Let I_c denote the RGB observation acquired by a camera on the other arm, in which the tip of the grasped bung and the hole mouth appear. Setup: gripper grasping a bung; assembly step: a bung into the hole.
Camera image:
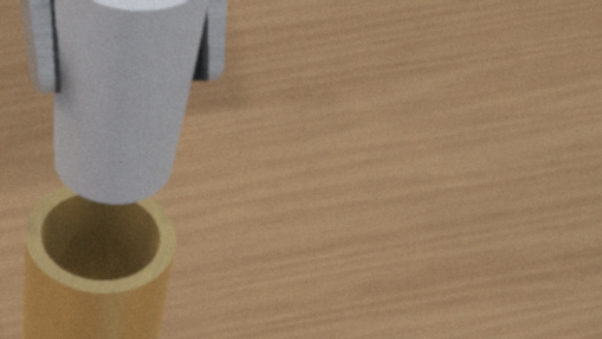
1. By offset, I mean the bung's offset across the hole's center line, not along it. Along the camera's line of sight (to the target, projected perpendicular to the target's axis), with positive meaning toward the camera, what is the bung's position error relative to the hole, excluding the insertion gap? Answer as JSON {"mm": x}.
{"mm": 4.0}

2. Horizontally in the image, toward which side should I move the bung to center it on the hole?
The left.
